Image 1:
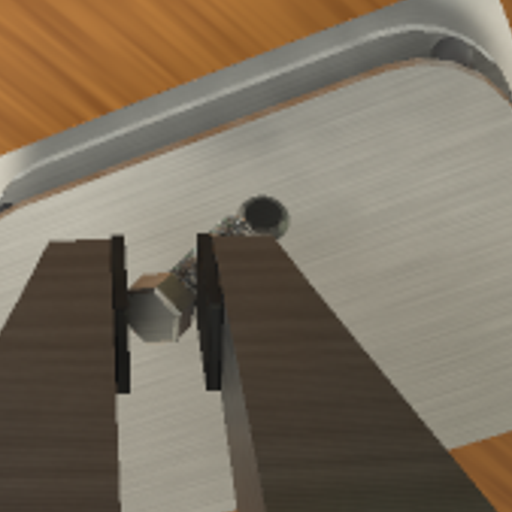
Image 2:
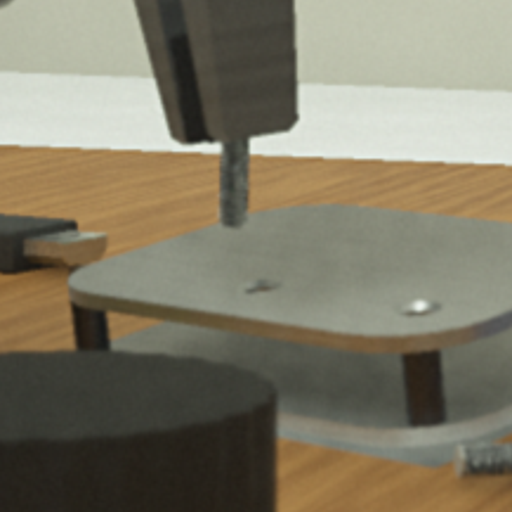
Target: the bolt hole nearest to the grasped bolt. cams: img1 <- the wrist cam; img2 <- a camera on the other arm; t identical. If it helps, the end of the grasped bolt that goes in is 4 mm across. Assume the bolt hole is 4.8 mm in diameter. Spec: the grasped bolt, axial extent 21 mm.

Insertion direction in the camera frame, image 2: [0.09, 0.98, 0.15]
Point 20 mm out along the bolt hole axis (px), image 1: (254, 307)
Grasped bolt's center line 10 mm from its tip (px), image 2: (234, 156)
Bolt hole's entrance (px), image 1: (262, 219)

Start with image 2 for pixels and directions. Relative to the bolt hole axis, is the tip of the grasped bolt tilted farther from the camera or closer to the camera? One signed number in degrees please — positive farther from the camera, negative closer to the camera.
+20

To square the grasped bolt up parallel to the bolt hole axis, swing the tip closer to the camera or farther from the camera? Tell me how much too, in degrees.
20 degrees closer
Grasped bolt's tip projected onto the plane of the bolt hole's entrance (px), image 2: (240, 294)
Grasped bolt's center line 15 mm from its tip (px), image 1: (175, 291)
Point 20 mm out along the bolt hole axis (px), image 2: (244, 139)

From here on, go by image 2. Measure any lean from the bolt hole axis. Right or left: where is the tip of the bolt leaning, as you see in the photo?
left

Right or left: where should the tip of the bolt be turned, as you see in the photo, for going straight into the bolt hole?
right
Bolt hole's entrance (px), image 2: (259, 285)

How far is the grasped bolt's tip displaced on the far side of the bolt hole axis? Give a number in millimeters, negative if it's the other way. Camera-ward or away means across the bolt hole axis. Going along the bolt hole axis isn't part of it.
-3.7
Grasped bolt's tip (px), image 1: (236, 230)
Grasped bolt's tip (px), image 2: (233, 221)
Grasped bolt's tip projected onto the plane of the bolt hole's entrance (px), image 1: (241, 191)

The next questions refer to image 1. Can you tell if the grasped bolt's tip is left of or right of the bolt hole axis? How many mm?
2.9 mm left

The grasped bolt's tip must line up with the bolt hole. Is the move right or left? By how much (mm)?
2.9 mm right
